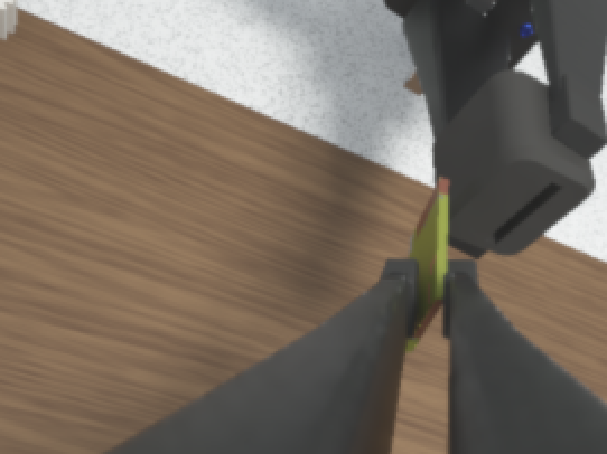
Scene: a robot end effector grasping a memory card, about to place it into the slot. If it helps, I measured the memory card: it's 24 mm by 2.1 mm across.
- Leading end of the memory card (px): (428, 210)
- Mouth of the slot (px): (522, 215)
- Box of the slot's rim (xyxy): [484, 182, 562, 244]
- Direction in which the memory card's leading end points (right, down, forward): [0.02, -0.85, 0.53]
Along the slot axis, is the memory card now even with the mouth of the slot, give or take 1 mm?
Yes
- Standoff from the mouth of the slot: 0.6 mm
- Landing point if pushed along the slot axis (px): (428, 208)
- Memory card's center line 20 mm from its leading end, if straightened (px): (432, 280)
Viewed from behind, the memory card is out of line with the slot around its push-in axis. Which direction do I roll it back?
Clockwise
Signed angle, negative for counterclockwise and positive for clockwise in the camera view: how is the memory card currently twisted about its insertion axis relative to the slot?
-16°
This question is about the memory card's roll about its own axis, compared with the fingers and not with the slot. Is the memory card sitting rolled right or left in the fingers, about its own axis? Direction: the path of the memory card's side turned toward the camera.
Right
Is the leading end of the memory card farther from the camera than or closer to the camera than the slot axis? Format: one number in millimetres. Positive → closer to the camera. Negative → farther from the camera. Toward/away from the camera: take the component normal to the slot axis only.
6.5
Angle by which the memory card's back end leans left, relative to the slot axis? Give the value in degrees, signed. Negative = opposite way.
5
